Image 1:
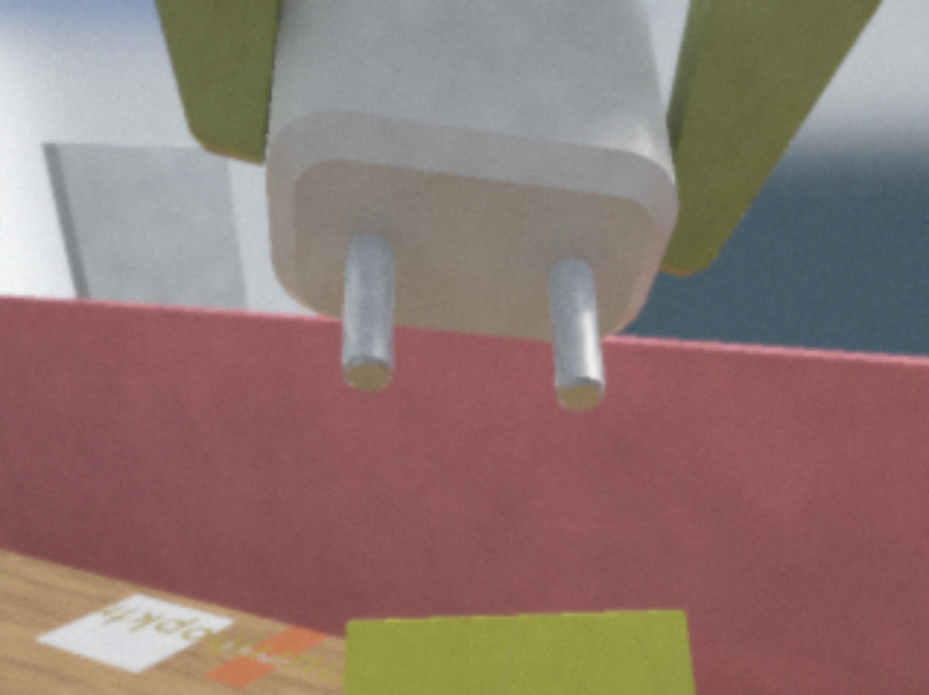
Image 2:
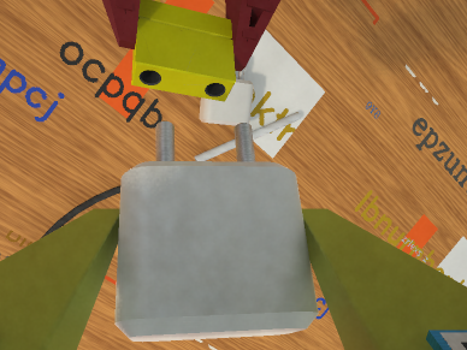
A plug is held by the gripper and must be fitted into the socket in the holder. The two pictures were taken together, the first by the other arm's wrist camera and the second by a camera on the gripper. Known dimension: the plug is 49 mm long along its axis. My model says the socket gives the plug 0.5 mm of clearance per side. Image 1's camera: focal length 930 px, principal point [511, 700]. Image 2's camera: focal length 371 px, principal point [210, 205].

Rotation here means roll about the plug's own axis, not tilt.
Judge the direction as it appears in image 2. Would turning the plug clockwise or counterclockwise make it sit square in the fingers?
counterclockwise
